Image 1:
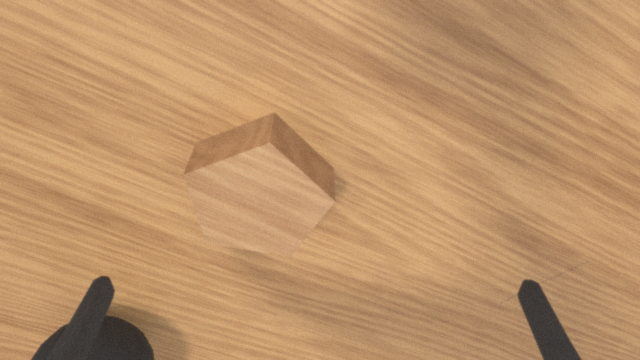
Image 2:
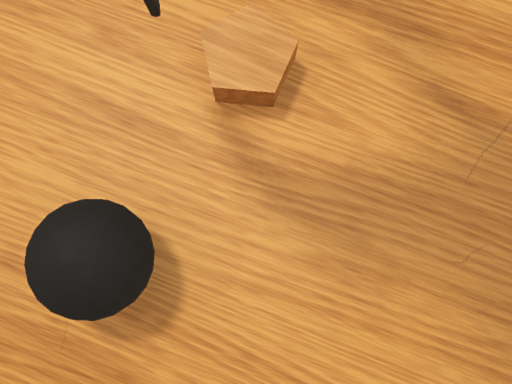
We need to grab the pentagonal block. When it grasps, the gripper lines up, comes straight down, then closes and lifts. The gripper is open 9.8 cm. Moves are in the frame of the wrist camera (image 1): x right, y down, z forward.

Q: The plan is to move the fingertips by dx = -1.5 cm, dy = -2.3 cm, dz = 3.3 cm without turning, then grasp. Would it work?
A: Yes.
